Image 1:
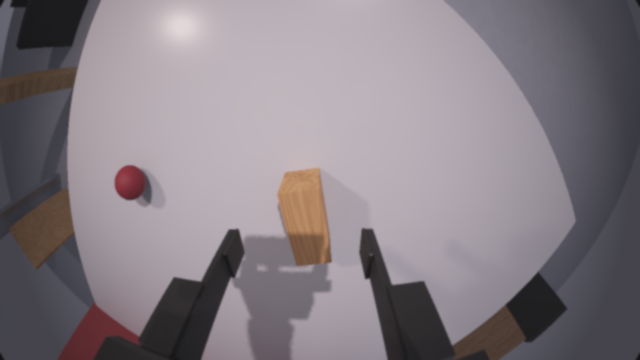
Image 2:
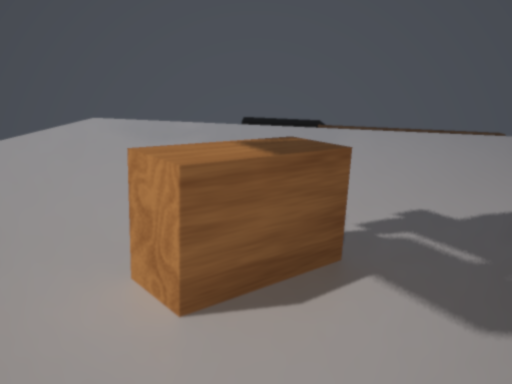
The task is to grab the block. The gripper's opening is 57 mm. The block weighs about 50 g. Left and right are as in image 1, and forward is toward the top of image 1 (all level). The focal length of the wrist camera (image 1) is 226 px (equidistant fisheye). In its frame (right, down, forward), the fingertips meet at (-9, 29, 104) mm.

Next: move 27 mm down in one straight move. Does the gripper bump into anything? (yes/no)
no

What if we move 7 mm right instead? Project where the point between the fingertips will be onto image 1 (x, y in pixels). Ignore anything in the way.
(314, 242)

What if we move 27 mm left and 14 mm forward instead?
(239, 215)
